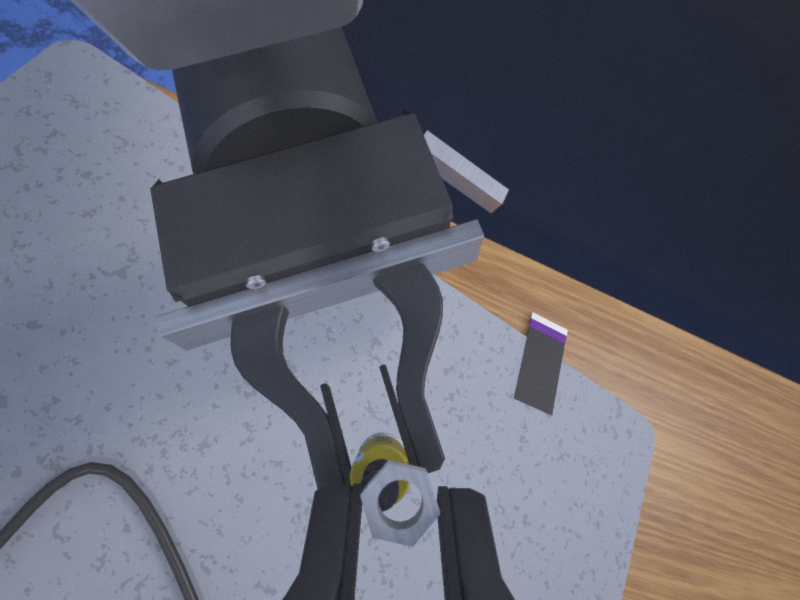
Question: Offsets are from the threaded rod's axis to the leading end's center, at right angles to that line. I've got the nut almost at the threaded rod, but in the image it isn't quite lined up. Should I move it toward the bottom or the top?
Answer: top
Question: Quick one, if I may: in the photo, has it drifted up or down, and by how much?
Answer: Down, 1.1 mm
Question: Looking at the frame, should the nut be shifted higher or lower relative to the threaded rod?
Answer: Higher
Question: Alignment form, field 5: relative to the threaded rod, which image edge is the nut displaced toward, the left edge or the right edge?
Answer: Right edge
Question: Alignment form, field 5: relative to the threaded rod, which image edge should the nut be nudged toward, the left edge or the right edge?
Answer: Left edge
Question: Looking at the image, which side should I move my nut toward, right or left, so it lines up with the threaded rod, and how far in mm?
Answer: Left, 4.1 mm
